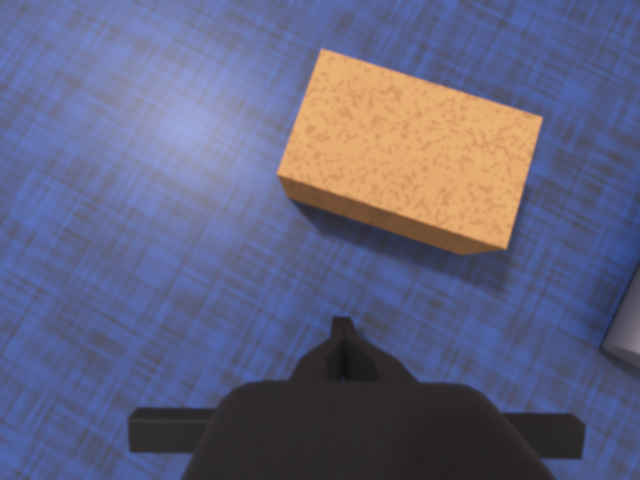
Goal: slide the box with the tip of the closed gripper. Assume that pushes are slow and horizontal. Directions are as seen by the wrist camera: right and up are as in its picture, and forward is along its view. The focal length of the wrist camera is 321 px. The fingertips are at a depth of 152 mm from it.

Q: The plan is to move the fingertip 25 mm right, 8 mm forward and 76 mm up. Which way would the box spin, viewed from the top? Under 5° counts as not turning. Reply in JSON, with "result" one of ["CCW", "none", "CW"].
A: {"result": "none"}
